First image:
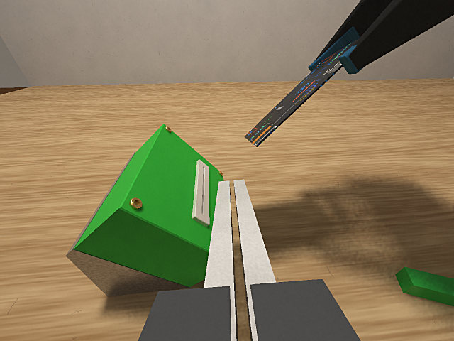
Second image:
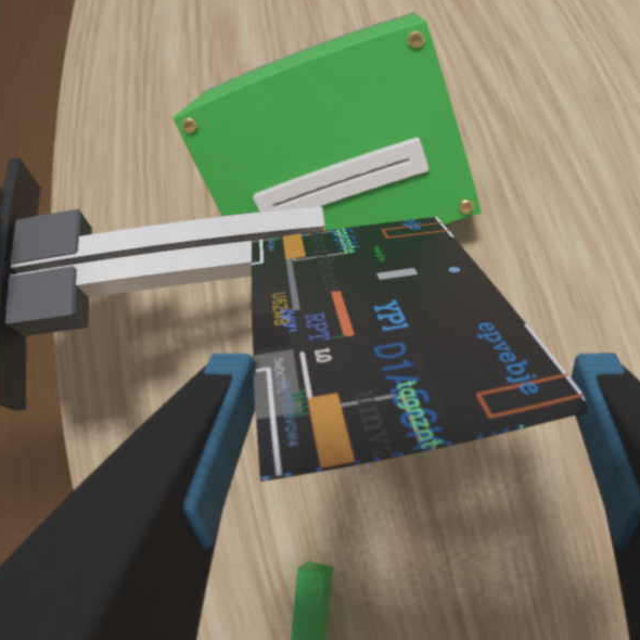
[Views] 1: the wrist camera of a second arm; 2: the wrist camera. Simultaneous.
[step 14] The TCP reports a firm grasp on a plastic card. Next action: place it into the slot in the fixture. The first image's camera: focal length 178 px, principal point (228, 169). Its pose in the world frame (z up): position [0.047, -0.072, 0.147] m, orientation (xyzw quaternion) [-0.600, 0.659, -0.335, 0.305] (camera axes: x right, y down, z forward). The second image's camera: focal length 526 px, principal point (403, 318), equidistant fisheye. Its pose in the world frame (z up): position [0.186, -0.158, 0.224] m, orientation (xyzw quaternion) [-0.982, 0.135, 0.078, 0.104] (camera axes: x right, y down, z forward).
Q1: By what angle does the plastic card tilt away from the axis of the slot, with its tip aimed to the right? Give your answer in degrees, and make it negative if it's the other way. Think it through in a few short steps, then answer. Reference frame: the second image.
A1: Tip at (345, 228)
50 mm back along its center line: (384, 321)
If it were straight, that would be at (340, 338)
The difference has a component of 43.1 px to the right
At about 4.89 px/mm, that's 43.1 / 4.89 = 8.8 mm
Its back end leans asin(8.8 / 50) = 10° that way, so its tip points to the left
Answer: -10

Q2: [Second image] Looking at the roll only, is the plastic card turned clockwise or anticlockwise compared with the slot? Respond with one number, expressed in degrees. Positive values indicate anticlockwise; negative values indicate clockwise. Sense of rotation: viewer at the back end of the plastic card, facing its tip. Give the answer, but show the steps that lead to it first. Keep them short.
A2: Across its tip, its midline runs from (256, 241) to (431, 218)
Matched to the slot, that would run from (263, 264) to (428, 194)
So it's rolled about 17° clockwise
Answer: -17

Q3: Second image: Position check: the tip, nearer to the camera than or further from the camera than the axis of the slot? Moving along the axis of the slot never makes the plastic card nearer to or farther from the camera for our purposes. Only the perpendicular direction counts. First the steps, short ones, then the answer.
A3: The second image: tip at (345, 228), slot at (339, 182)
The first image: tip at (249, 140), slot at (203, 186)
Let g be the gap along the axis, d the offset away from the second image's camera, and s the offset to the right in the second image
s ≈ 3.2 mm
In the second image it looks 12.9 mm out along the axis: 0.37 g + 0.93 d - 0.02 s = 12.9
In the first image it looks 44.6 mm out along the axis: 0.88 g + 0.05 d + 0.48 s = 44.6
Solving: g = 49.3 mm, d = -5.7 mm
Answer: Nearer

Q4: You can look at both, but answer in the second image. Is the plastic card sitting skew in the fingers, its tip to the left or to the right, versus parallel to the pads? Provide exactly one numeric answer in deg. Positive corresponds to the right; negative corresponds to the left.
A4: -16

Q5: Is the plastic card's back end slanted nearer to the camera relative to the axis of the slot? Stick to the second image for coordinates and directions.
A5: Yes

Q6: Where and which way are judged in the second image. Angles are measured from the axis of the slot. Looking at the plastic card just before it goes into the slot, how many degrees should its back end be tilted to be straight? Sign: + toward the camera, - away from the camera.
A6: -5°
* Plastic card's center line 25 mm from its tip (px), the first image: (275, 115)
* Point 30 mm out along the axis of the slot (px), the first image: (232, 164)
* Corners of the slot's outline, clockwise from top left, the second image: (275, 204), (405, 159), (406, 162), (276, 207)
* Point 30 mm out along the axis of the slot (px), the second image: (335, 217)
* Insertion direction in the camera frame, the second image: [-0.07, -0.59, 0.80]
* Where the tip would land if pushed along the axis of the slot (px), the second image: (349, 169)
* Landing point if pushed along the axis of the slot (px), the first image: (200, 179)
